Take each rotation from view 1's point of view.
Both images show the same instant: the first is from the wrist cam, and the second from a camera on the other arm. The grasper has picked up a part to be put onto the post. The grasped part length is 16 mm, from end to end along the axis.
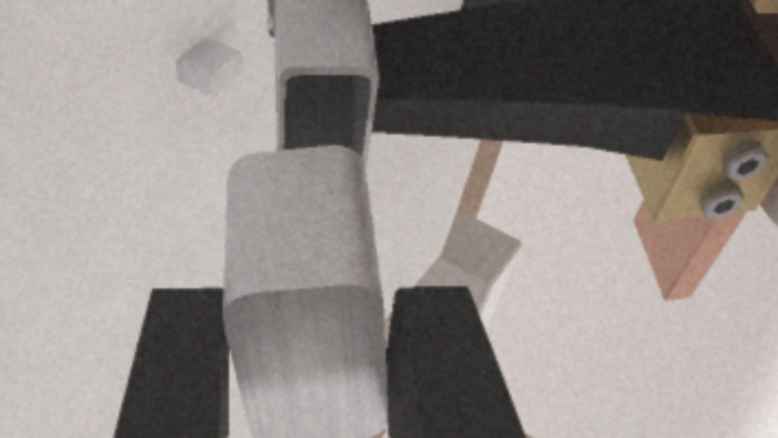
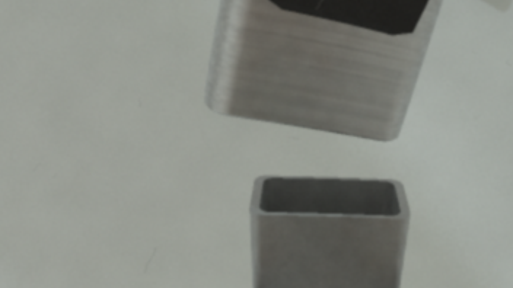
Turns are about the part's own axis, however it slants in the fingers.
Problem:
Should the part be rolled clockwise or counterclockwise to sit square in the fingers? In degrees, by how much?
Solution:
Clockwise, 7°
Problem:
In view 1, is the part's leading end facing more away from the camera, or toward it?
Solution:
Away
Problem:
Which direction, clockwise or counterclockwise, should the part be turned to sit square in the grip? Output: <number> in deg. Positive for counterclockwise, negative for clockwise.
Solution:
-7
